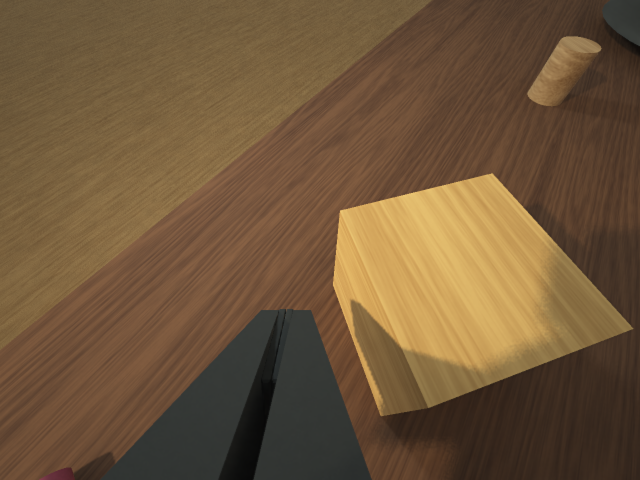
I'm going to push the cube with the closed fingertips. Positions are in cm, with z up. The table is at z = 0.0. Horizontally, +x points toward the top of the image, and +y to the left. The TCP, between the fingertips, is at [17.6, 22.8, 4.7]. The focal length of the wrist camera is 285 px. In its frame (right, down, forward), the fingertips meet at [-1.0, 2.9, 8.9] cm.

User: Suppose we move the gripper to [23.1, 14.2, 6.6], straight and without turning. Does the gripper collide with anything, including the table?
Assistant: Yes.
